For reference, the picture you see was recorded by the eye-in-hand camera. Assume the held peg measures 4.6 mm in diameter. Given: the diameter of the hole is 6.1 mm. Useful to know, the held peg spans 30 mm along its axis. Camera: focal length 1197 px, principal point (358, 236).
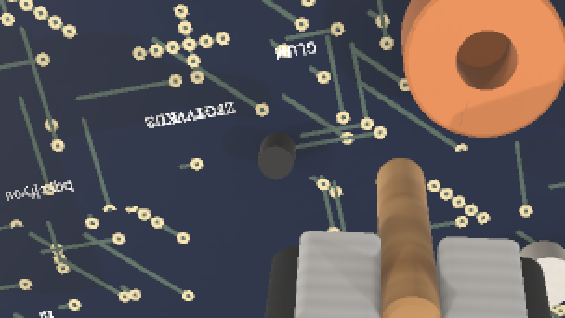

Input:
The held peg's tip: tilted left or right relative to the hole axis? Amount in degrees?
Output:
0 degrees
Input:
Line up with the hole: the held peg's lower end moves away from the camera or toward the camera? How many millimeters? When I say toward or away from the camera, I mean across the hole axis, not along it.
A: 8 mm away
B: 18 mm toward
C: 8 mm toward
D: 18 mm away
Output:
C
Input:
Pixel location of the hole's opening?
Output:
(486, 60)
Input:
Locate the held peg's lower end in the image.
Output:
(400, 178)
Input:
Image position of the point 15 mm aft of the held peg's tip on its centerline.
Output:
(405, 243)
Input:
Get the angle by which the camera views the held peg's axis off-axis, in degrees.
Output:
22
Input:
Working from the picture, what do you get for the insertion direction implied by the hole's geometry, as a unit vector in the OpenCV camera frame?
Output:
[0.00, -0.41, 0.91]
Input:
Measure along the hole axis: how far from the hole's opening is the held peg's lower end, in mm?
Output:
7 mm
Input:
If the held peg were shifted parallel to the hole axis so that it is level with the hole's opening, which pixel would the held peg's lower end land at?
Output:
(398, 153)
